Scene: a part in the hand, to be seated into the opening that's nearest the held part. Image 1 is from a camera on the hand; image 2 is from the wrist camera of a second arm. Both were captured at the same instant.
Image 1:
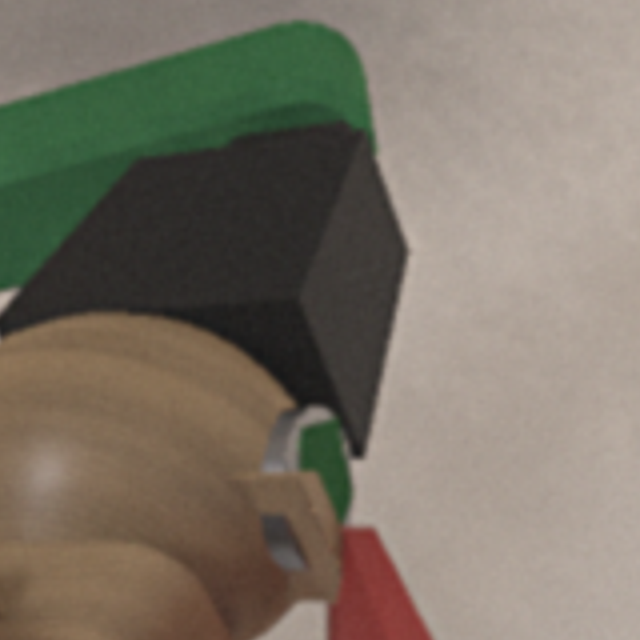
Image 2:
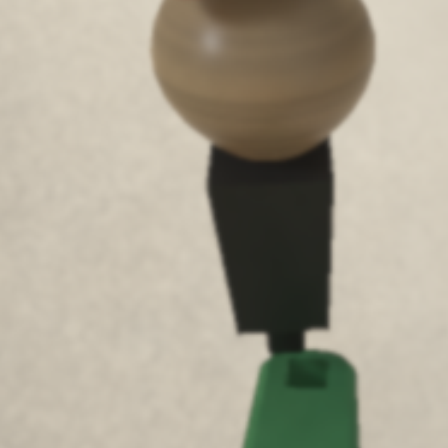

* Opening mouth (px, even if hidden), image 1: (248,169)
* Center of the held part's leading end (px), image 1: (298,152)
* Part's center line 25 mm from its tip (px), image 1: (229,283)
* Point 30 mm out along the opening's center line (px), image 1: (255,326)
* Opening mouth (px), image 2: (307,372)
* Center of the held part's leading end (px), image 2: (286,329)
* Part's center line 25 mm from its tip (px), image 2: (277,220)
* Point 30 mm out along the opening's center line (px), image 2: (312,218)
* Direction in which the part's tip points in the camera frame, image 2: [0.02, 0.77, 0.63]
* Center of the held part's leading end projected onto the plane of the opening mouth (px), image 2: (285,358)
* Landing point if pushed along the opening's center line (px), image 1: (296,124)

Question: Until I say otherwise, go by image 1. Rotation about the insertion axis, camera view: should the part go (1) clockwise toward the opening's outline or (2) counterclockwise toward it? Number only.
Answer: 1

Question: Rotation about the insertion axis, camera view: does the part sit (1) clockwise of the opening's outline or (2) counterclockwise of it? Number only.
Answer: 2

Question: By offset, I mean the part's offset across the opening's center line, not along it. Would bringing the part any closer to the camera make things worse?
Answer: Yes

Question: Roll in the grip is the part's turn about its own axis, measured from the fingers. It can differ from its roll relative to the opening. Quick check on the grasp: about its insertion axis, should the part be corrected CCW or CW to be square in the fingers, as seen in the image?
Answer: CW

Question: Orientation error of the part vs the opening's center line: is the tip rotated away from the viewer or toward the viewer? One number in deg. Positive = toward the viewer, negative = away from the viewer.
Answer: 0.7

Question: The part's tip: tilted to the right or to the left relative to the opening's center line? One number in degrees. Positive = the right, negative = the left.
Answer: 20.1

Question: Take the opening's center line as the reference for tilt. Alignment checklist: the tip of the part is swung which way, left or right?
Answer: right
